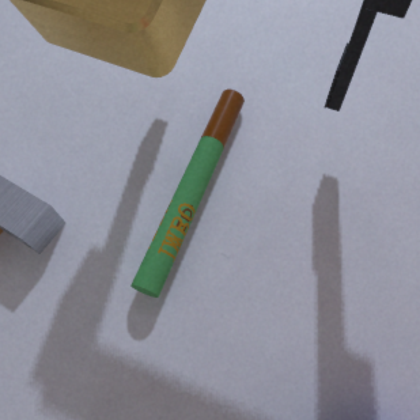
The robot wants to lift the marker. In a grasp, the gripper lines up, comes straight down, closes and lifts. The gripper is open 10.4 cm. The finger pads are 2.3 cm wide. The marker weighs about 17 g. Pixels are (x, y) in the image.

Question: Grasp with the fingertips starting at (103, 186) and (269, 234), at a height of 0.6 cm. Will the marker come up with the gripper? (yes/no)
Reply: yes
